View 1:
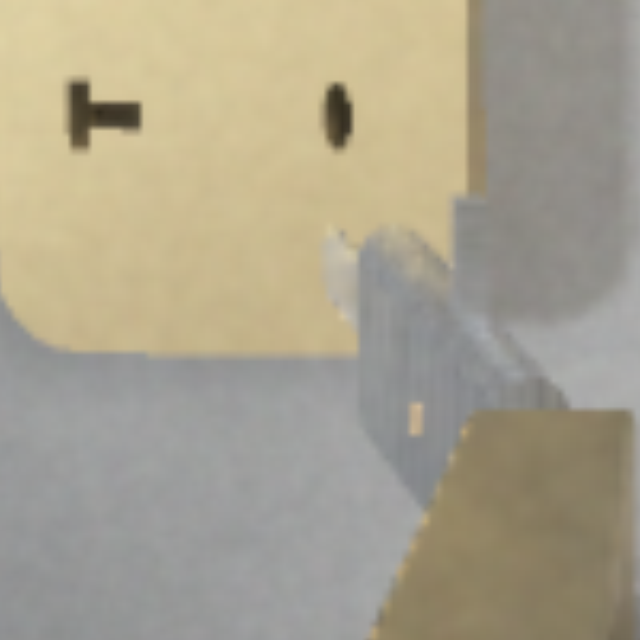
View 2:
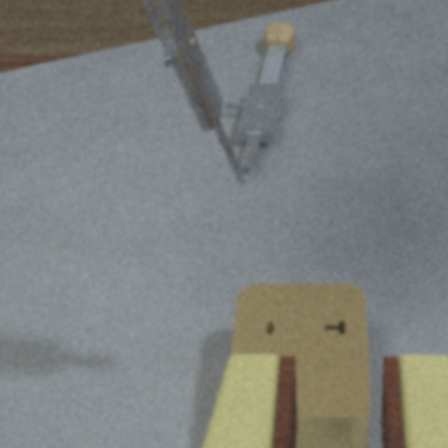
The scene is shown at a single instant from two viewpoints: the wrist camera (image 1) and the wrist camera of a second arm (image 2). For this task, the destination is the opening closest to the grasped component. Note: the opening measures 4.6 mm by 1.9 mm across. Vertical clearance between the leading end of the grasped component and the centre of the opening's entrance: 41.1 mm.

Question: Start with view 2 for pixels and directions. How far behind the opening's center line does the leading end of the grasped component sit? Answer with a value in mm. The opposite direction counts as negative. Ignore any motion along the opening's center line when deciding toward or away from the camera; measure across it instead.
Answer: -0.3
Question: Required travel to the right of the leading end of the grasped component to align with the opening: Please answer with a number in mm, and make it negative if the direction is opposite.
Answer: 3.8
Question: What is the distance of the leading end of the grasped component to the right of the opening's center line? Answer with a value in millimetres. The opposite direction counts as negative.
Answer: -3.8
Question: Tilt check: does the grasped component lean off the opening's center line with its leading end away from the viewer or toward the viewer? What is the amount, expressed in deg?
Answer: 2 degrees toward
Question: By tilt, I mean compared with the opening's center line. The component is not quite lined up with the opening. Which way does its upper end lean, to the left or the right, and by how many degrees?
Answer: To the left, 17°
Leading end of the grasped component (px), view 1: [335, 263]
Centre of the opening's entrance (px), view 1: [337, 116]
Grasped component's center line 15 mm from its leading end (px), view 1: [392, 334]
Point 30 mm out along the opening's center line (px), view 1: [288, 226]
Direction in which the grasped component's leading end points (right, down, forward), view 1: [-0.27, -0.31, 0.91]
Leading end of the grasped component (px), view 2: [241, 179]
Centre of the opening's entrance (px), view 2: [270, 328]
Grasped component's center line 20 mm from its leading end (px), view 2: [203, 93]
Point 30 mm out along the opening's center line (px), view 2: [263, 222]
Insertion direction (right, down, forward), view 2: [-0.01, 0.70, 0.72]
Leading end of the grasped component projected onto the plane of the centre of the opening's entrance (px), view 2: [253, 330]
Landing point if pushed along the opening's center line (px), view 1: [395, 107]
